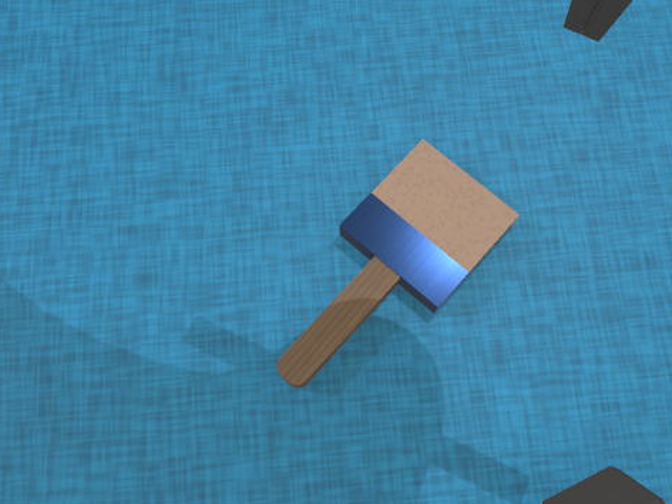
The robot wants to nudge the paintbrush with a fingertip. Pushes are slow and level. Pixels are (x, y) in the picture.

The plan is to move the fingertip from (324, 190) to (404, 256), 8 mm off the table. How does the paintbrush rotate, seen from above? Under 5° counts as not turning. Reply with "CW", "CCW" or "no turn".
no turn
